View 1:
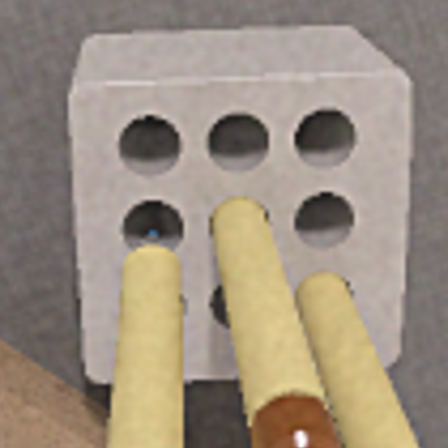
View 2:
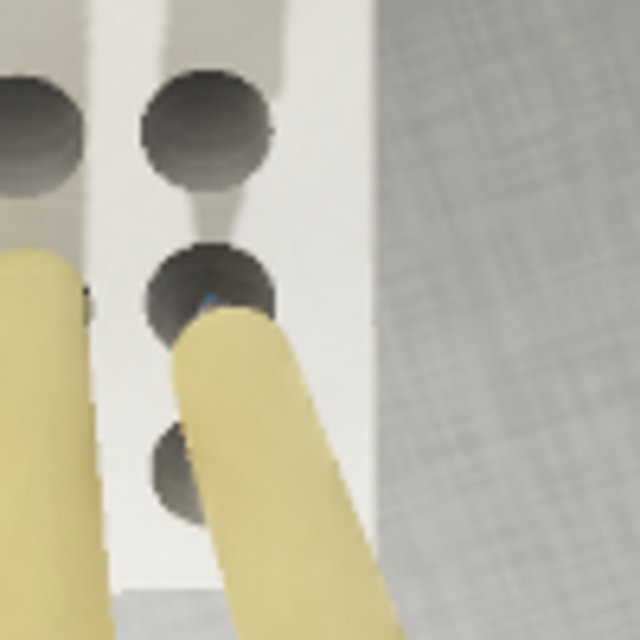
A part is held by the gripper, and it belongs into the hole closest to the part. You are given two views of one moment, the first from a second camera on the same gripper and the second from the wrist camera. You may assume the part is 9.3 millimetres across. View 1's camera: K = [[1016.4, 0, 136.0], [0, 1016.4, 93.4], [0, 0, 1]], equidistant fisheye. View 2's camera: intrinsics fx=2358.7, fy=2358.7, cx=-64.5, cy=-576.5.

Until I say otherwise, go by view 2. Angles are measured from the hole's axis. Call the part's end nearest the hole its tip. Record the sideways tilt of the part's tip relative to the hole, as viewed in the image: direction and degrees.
Left, 3°

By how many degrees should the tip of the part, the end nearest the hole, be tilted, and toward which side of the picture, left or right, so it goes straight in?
3° to the right

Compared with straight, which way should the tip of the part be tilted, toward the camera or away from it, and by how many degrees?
Toward the camera, 8°
